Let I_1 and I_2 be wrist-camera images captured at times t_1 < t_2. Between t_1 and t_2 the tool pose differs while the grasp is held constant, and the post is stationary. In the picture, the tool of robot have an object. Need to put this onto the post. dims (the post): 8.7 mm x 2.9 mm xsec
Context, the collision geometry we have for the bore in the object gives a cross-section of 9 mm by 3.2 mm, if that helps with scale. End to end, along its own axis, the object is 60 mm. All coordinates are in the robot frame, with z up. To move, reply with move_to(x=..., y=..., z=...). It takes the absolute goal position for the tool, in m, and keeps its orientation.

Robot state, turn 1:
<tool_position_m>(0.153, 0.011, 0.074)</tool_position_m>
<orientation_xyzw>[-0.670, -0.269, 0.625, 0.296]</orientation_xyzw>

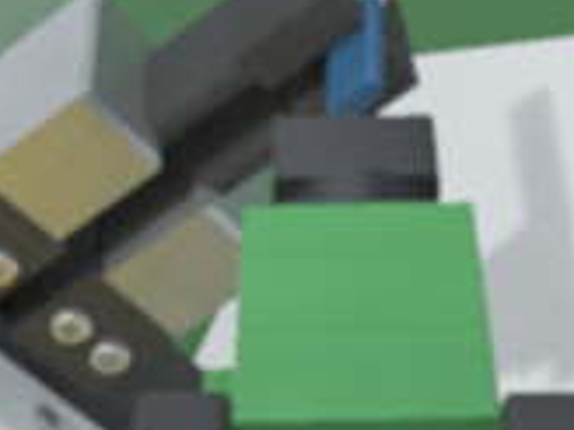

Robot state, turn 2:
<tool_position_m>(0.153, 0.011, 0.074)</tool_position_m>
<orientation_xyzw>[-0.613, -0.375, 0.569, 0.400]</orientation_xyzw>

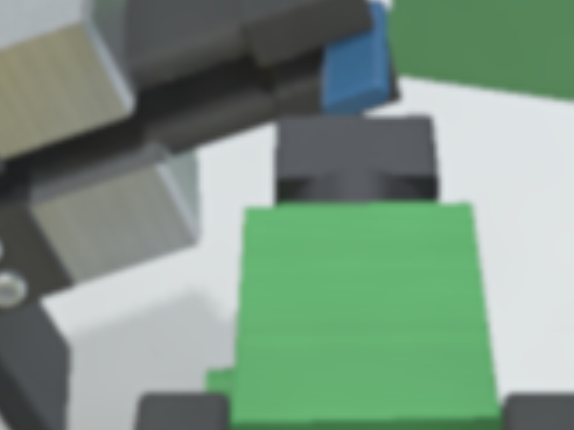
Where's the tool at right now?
(0.153, 0.011, 0.074)
